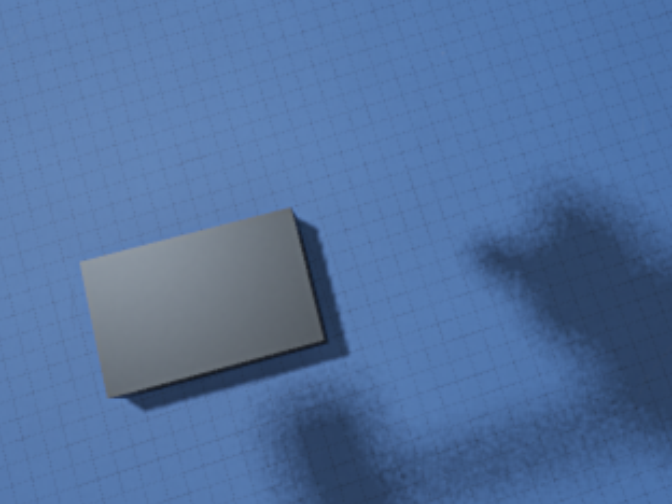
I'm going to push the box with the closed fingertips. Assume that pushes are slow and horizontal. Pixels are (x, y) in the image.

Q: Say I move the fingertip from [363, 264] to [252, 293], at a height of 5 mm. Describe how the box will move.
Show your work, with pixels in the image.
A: In the image, it goes mostly left.
The center of mass is at [207, 303].
The push's line passes through the center of mass.
Pushing left, through the center of mass, slides it with almost no turn.
Answer: It slides along with almost no turn.
